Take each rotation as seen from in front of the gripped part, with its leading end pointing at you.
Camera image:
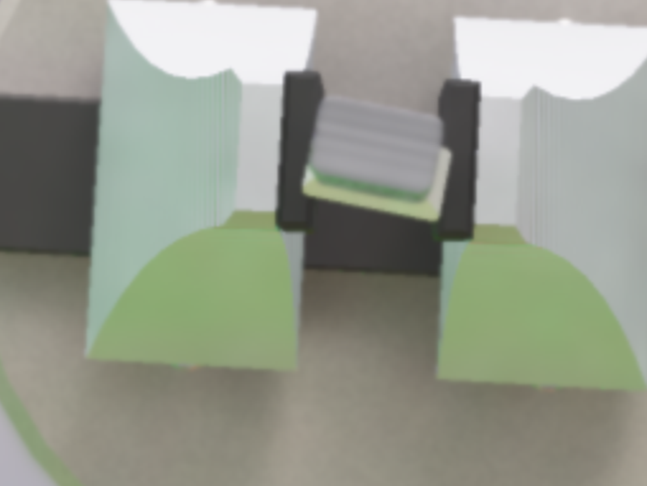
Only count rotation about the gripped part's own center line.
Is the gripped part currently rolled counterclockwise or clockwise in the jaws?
clockwise
